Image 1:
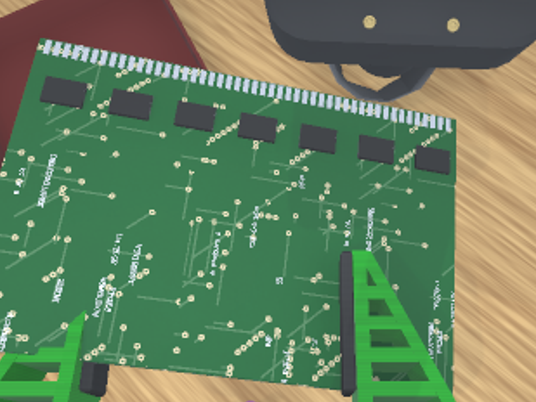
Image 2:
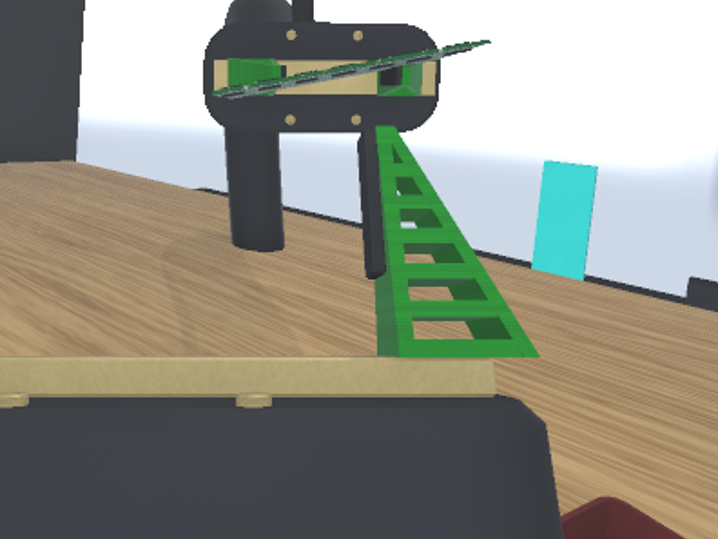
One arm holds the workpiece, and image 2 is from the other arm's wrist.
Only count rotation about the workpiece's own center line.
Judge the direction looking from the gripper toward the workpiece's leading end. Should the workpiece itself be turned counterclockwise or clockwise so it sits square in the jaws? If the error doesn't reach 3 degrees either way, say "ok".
counterclockwise

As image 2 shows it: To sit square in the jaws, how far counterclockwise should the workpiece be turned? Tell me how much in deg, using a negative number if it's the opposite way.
-11

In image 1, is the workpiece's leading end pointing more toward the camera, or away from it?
away
